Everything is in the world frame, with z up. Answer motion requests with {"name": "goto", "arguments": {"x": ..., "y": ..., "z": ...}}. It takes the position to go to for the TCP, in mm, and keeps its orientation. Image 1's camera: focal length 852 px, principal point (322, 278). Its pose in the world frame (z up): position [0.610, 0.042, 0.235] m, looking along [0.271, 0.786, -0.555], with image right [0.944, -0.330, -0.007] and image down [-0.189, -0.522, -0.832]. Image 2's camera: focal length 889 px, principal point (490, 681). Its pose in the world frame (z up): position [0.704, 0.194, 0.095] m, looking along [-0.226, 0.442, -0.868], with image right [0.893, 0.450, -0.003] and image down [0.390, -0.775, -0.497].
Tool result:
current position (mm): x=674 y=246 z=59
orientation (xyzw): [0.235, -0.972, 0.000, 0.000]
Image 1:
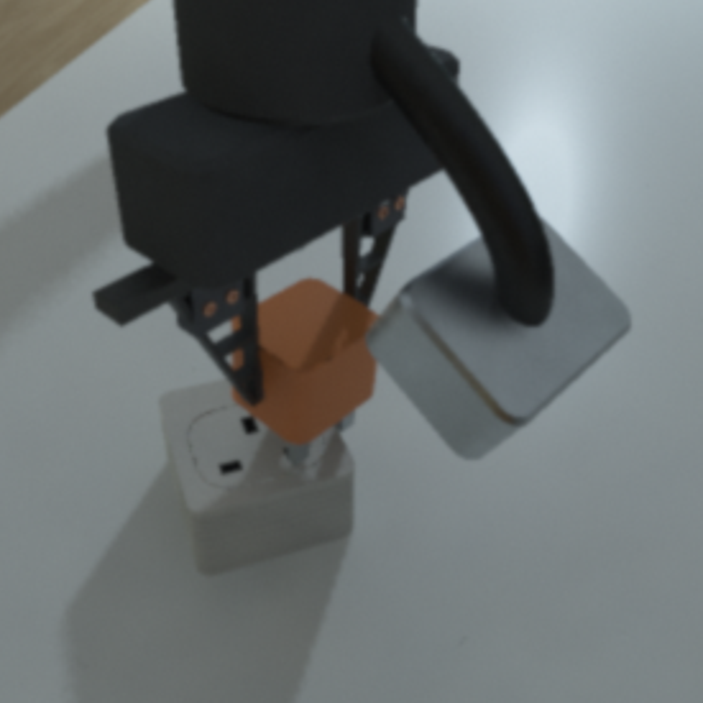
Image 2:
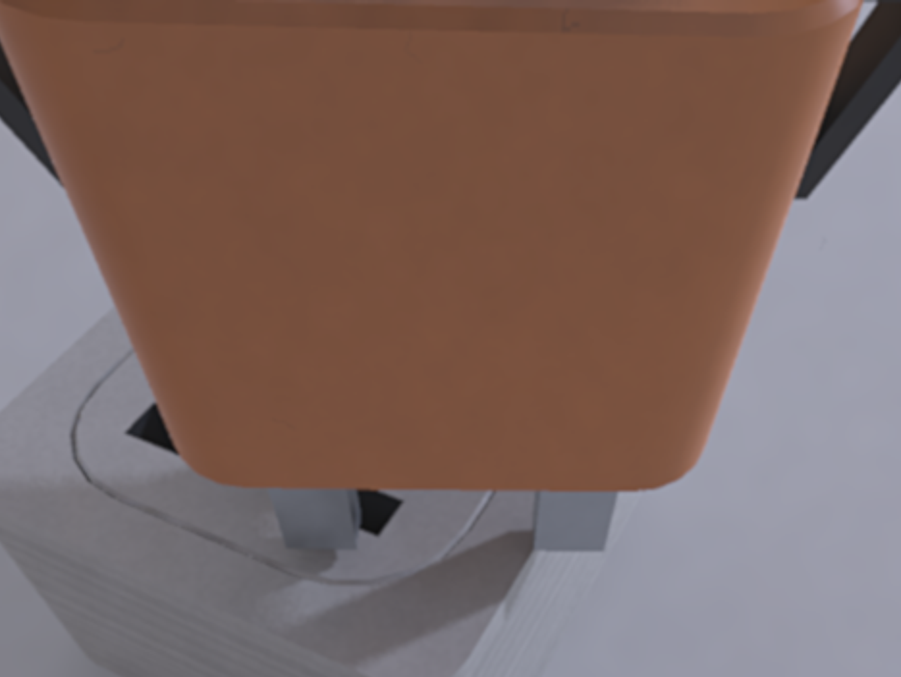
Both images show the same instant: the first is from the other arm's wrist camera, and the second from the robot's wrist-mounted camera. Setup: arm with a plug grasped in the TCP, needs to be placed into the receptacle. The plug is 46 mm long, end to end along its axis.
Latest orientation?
[0.235, -0.972, 0.000, 0.000]
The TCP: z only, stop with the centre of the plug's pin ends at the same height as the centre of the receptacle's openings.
{"name": "goto", "arguments": {"x": 674, "y": 246, "z": 58}}
